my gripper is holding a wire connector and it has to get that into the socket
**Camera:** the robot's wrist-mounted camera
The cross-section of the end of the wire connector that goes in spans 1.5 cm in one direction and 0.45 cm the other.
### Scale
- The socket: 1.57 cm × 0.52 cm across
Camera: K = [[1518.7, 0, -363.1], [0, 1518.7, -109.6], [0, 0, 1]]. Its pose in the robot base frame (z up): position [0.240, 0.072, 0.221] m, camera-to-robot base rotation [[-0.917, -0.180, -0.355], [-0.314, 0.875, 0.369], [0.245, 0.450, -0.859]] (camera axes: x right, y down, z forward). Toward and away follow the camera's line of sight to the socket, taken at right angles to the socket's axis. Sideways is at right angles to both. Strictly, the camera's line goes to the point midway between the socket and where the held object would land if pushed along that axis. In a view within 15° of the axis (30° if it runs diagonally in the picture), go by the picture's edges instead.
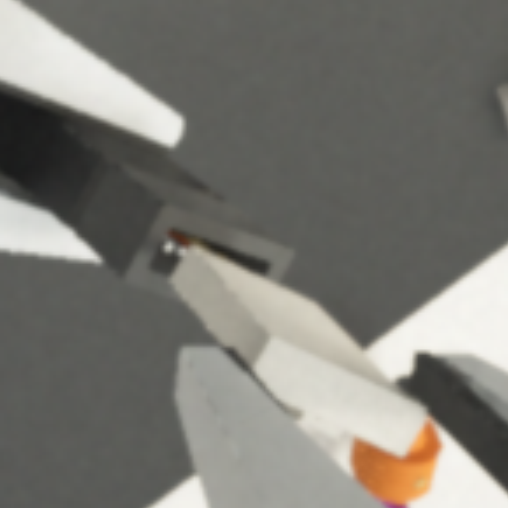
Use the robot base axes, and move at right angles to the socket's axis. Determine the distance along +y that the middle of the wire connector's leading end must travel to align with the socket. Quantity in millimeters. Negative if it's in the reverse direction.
0.8

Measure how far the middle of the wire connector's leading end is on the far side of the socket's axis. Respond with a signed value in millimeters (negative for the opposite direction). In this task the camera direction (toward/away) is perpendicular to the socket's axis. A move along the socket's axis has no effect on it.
-2.1

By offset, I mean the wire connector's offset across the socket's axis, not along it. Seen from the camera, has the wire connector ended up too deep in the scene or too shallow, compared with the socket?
Too shallow

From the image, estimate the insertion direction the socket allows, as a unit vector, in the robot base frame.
[0.00, 0.17, -0.99]

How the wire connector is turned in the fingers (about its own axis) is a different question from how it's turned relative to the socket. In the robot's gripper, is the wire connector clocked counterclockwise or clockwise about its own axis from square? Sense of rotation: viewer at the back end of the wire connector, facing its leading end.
Clockwise

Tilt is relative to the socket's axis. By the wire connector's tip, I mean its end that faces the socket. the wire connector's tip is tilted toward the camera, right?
no

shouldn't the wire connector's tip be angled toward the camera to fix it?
yes

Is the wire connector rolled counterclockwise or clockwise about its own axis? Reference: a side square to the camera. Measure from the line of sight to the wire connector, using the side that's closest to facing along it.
Counterclockwise

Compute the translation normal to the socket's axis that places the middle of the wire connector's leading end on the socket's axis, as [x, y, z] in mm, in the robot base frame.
[-2.0, 0.8, 0.1]

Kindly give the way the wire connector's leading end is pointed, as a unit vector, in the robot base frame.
[-0.31, 0.21, -0.93]
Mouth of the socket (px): [210, 265]
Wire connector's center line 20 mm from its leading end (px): [330, 389]
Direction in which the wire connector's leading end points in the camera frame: [-0.01, -0.18, 0.98]
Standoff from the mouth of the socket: 6.9 mm
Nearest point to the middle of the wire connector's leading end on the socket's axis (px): [253, 300]
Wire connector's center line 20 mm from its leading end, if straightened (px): [385, 409]
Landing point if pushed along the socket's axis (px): [199, 257]
